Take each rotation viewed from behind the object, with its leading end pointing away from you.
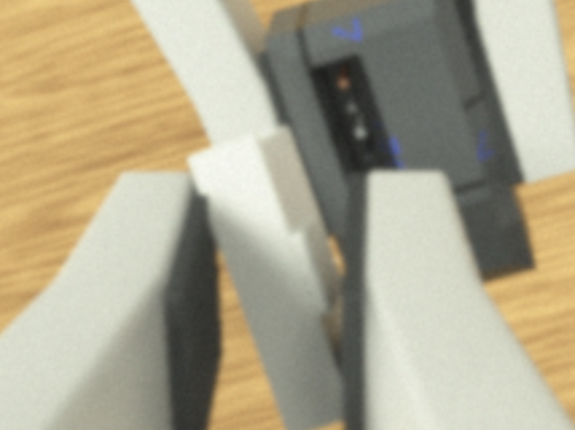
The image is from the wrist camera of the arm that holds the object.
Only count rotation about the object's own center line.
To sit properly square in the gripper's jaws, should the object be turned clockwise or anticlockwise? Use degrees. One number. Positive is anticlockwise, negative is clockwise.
-19.3
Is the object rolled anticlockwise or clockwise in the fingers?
Anticlockwise
